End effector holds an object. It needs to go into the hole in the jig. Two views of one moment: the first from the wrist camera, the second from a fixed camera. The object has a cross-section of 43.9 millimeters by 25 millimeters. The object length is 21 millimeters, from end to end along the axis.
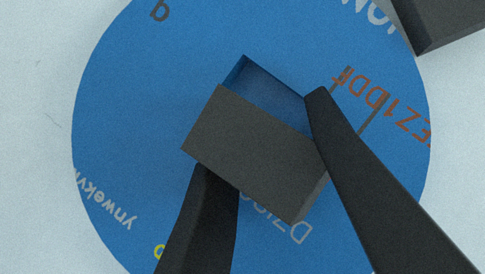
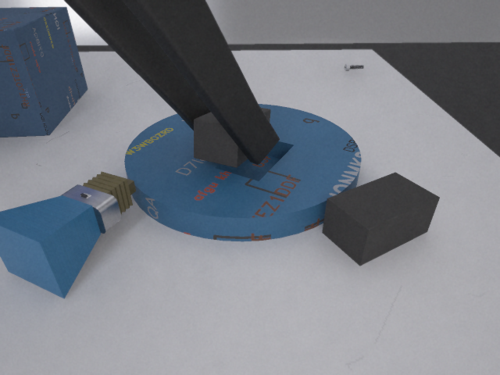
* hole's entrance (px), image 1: [269, 118]
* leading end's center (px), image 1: [270, 155]
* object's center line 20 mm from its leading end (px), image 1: [253, 151]
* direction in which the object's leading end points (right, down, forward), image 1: [0.33, 0.10, 0.94]
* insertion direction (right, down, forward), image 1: [0.21, 0.02, 0.98]
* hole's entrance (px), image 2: [256, 155]
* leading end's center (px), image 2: [233, 150]
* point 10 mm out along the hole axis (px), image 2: [256, 140]
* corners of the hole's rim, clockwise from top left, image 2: [215, 167], [255, 135], [294, 145], [258, 181]
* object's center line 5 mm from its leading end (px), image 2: [233, 142]
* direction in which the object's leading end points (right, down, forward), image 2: [-0.06, 0.90, 0.43]
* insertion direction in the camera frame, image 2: [0.01, 0.83, 0.56]
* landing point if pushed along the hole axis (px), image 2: [233, 158]
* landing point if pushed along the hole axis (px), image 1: [272, 154]

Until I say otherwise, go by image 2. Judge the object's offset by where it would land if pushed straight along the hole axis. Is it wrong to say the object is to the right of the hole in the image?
Yes

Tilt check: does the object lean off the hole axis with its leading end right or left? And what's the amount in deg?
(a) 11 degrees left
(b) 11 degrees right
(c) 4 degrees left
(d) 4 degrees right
c

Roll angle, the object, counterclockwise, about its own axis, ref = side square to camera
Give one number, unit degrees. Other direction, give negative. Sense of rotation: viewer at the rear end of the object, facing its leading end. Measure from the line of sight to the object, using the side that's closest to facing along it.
-25

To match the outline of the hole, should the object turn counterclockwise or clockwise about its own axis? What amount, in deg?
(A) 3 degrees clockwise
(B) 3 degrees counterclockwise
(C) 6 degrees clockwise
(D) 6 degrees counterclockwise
C

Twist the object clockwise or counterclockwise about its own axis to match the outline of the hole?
clockwise

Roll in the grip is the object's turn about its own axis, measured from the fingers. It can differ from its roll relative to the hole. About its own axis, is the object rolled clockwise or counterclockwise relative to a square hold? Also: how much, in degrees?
counterclockwise, 30 degrees

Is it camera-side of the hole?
Yes.

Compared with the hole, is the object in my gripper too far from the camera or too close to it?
It's too close to the camera.

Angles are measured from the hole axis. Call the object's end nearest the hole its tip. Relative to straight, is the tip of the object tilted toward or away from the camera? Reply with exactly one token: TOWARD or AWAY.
TOWARD

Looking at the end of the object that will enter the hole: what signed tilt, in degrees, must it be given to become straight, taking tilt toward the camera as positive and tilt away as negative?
-8°
